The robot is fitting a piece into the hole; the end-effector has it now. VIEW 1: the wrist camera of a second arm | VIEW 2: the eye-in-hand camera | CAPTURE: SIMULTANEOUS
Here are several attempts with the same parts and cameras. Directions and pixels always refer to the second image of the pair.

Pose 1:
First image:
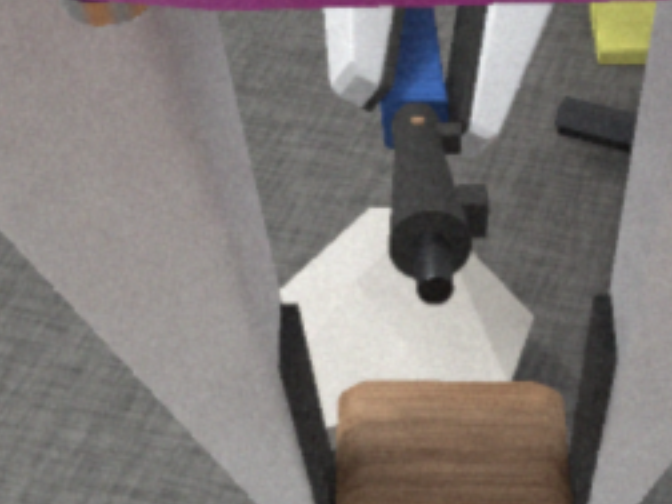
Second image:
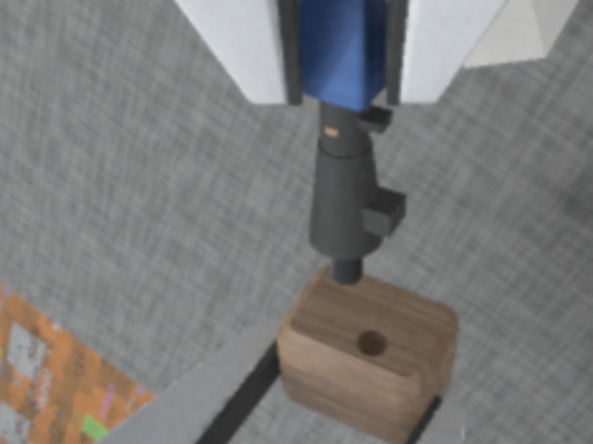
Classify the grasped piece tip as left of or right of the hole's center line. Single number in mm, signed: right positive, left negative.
-4.6

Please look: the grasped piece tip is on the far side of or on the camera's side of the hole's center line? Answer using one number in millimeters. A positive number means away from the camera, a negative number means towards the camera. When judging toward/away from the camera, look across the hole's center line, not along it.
1.2

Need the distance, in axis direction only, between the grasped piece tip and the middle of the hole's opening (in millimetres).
18.2 mm

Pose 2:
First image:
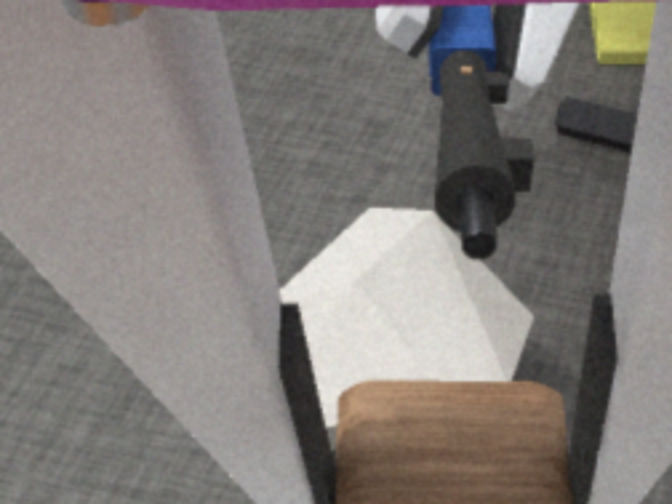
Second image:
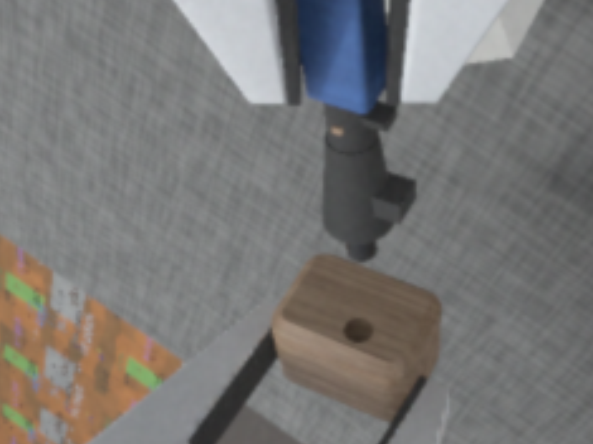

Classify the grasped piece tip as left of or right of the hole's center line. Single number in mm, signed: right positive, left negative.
1.8

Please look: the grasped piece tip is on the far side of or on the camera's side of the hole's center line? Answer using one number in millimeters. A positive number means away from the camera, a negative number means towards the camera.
-1.2

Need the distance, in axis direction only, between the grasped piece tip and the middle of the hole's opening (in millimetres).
27.4 mm

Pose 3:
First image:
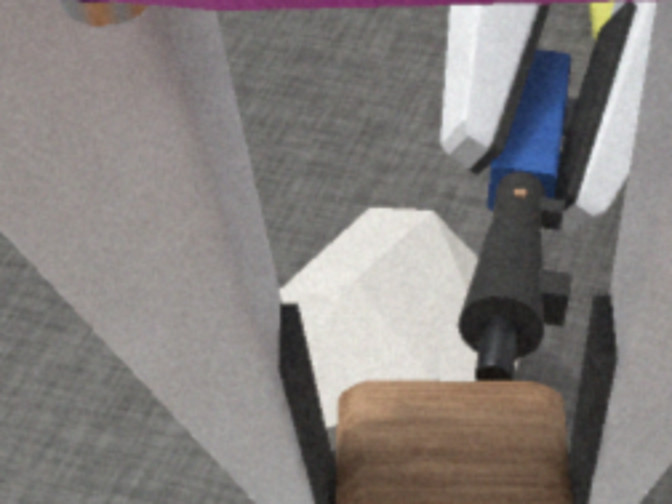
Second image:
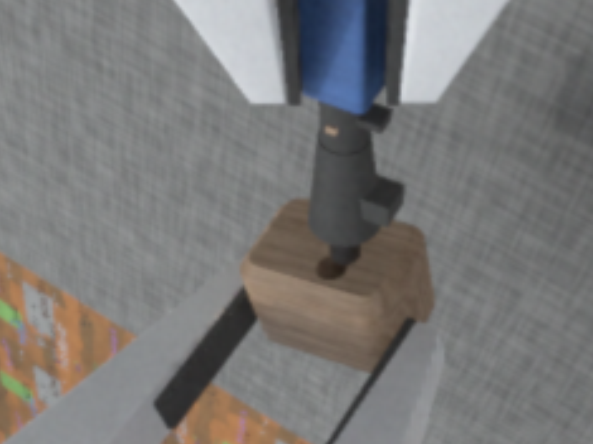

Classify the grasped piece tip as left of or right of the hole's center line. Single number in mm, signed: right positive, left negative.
3.0

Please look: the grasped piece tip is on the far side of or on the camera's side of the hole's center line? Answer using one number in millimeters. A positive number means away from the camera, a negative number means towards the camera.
-1.5

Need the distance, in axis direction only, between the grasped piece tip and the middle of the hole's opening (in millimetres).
4.3 mm

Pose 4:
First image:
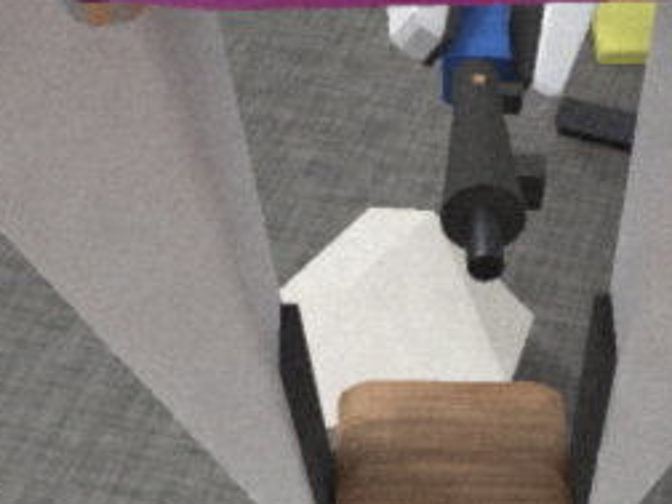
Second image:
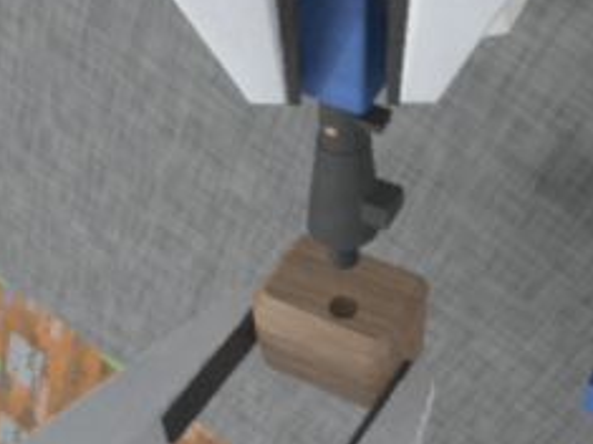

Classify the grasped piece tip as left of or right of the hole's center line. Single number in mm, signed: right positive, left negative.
0.2

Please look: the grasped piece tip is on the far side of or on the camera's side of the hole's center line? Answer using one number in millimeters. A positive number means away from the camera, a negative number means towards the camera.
-4.7

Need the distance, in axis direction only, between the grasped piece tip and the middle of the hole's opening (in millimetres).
19.5 mm

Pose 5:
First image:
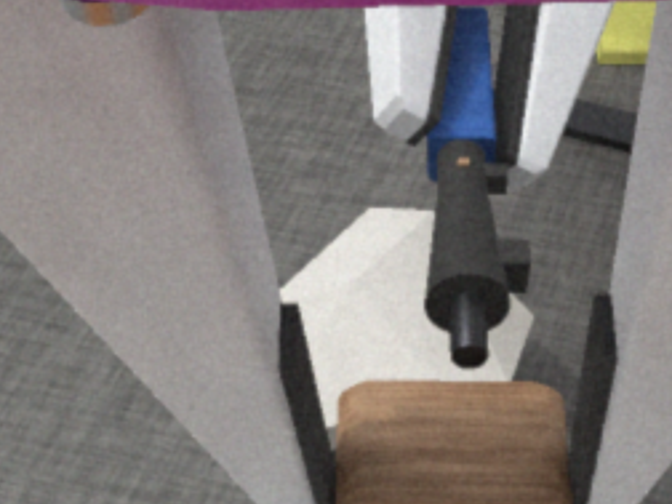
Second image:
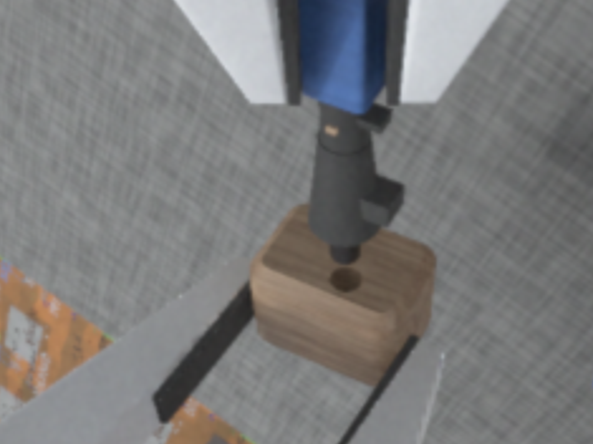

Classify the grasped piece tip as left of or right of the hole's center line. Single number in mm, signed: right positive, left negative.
-0.1

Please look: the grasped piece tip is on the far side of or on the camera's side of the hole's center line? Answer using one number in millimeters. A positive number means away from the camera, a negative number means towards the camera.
-0.1

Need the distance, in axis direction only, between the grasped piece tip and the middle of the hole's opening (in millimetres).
7.2 mm

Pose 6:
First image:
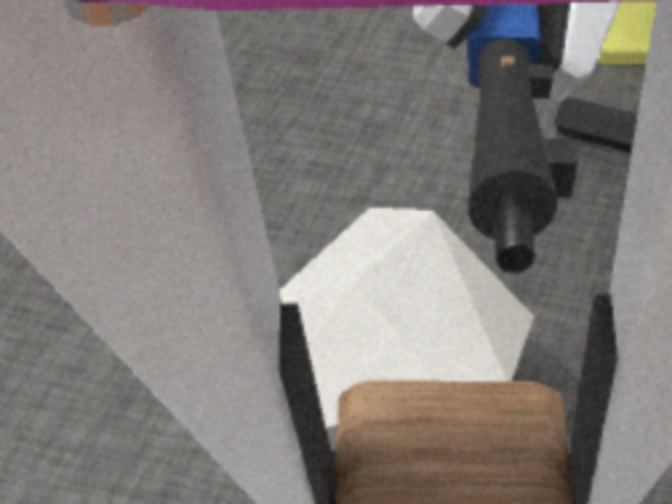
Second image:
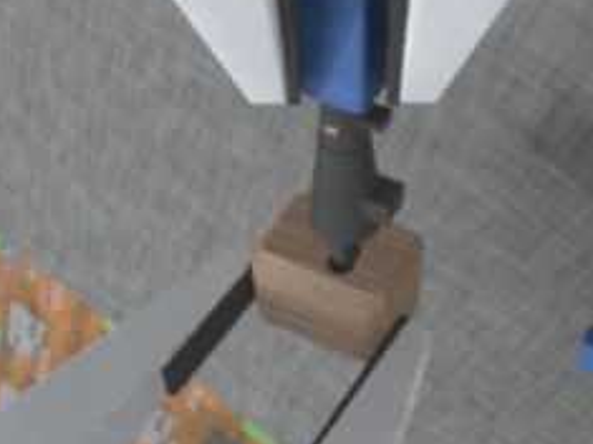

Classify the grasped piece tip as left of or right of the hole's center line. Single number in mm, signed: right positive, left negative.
1.0

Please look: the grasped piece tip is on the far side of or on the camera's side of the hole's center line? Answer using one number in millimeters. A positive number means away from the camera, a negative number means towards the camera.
-11.0

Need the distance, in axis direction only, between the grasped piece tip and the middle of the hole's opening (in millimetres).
16.3 mm
